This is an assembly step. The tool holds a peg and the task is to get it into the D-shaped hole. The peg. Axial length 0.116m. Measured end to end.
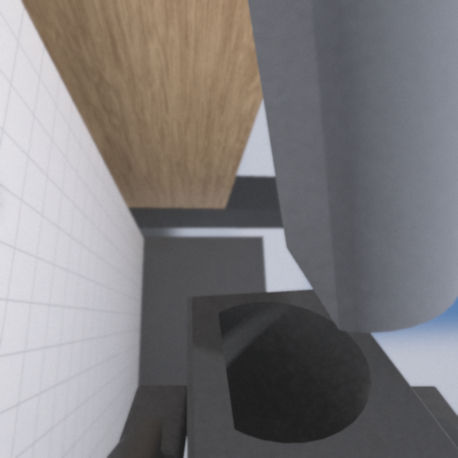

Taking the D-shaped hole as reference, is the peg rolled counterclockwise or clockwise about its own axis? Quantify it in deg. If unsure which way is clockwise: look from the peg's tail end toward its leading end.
1 deg counterclockwise

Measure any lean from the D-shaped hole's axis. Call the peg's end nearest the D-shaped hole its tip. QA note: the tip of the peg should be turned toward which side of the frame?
Left

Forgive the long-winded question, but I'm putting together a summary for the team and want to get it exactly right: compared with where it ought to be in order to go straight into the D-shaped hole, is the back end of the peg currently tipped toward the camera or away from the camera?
Toward

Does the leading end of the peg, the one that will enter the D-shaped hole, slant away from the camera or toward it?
away

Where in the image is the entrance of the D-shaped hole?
(275, 354)

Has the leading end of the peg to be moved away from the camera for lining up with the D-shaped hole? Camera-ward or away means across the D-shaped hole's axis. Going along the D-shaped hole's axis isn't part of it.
no

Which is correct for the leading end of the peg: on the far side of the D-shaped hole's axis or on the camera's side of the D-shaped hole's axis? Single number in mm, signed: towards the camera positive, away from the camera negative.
-12

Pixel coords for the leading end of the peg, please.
(355, 268)

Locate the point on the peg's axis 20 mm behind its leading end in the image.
(350, 169)

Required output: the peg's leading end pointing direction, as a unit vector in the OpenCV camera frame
[0.21, 0.88, 0.43]

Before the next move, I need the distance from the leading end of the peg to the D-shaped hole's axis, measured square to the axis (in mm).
17
